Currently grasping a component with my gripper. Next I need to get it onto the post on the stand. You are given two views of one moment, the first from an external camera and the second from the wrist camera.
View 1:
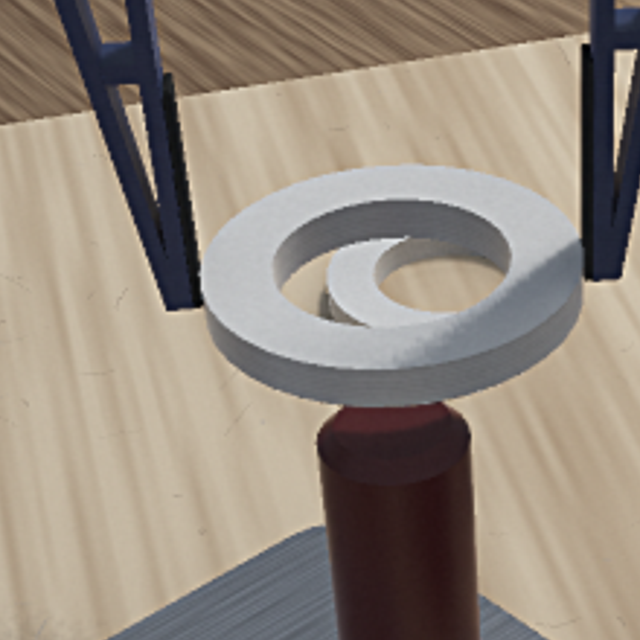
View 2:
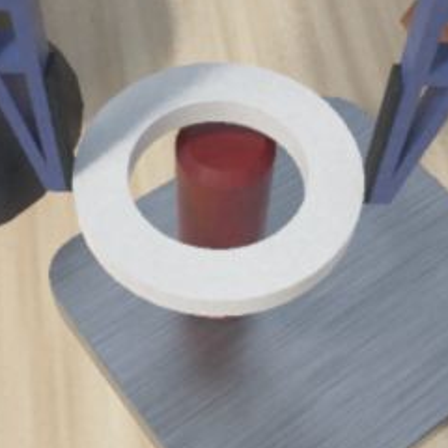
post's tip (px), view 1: (392, 423)
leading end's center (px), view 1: (394, 299)
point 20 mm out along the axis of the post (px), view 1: (379, 257)
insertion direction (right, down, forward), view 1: [0.04, 0.69, 0.72]
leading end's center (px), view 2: (216, 190)
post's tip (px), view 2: (225, 139)
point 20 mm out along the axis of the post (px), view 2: (230, 53)
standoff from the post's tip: 6 mm
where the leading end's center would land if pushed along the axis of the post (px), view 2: (215, 213)
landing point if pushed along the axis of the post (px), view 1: (398, 348)
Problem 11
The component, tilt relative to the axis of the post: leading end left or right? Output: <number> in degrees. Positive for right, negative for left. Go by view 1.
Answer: 0
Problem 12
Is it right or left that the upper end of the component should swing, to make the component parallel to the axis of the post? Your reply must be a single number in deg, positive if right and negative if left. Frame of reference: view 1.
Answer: 0
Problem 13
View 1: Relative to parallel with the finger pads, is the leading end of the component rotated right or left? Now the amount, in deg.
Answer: 0°
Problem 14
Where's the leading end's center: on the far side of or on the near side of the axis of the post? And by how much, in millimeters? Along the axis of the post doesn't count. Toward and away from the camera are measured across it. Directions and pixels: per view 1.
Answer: far side, 14 mm
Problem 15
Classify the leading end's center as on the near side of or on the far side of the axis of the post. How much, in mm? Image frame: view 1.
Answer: far side, 14 mm
